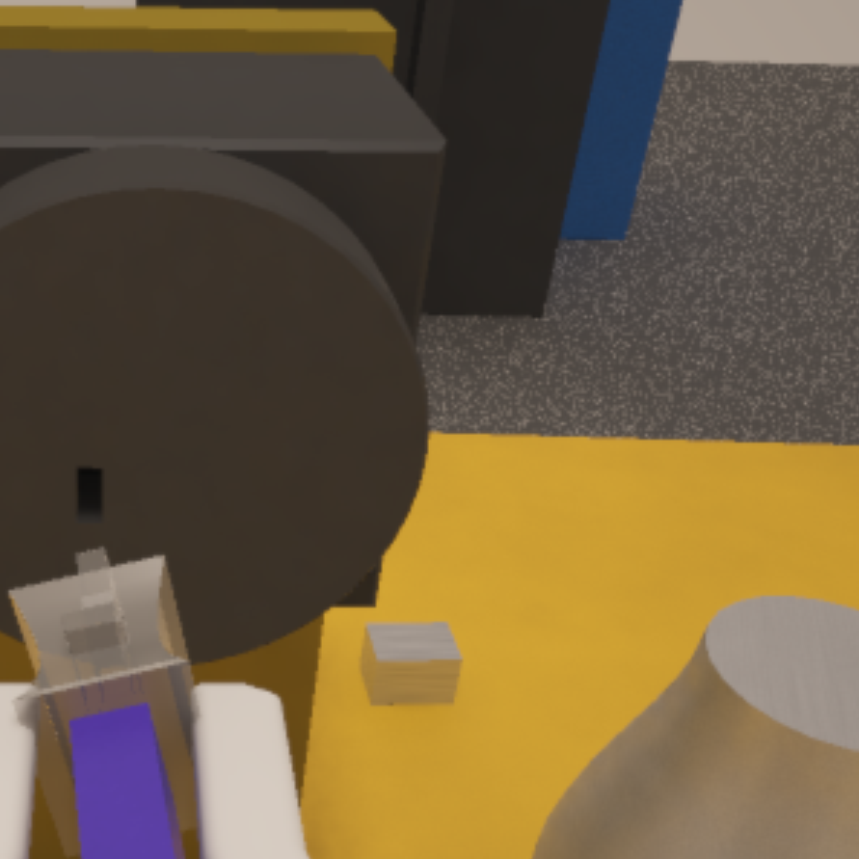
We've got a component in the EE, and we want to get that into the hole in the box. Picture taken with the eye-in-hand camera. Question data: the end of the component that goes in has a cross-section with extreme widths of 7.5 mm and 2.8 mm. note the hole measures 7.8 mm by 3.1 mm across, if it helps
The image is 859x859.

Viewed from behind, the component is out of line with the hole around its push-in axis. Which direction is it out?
Counterclockwise

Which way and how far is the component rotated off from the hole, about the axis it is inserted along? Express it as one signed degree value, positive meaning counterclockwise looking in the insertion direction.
+12°

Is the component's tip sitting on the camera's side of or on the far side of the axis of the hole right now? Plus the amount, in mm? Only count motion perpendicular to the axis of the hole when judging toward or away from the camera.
Camera's side, 4 mm

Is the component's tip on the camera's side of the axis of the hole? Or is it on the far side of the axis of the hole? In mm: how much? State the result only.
Camera's side, 4 mm

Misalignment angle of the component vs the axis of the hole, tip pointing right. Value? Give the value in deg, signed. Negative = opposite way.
-6

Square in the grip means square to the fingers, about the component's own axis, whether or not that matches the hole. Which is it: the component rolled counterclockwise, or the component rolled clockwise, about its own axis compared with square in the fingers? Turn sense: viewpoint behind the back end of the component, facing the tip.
Counterclockwise

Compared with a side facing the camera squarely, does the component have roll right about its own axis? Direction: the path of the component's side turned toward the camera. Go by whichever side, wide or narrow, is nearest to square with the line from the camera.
No

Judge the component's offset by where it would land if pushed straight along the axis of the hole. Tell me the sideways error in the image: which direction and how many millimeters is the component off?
Right, 1 mm

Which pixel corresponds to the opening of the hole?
(89, 496)

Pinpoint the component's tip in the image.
(98, 579)

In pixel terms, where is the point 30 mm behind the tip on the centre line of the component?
(129, 801)

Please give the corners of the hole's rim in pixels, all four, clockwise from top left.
(76, 467), (102, 467), (102, 523), (76, 523)

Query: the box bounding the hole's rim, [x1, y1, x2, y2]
[76, 467, 102, 523]

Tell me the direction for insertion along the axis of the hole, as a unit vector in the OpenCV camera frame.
[-0.02, -0.54, 0.84]

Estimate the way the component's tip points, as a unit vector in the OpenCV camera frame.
[-0.11, -0.53, 0.84]

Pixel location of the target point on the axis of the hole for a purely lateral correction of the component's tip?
(84, 612)

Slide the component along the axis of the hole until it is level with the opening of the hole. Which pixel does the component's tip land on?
(101, 465)

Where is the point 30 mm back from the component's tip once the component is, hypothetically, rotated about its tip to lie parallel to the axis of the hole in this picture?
(92, 803)
